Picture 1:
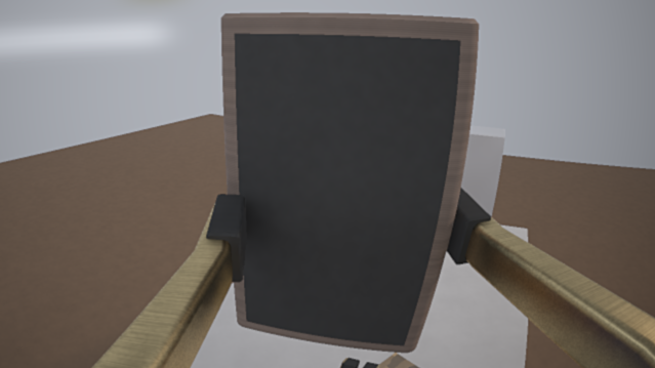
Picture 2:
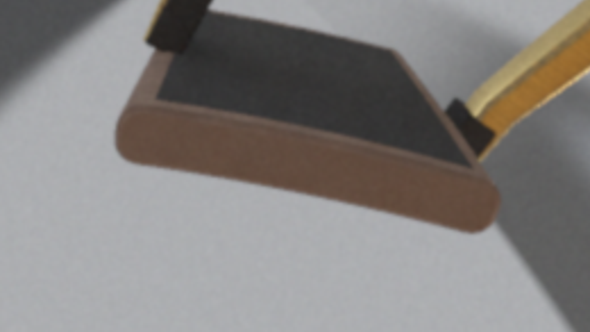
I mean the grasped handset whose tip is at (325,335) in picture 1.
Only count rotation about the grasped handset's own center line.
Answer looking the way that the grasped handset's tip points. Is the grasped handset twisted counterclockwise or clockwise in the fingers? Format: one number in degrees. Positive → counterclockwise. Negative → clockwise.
-18

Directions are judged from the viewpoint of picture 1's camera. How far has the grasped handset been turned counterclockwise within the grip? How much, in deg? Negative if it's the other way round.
-18

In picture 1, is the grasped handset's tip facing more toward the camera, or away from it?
Away
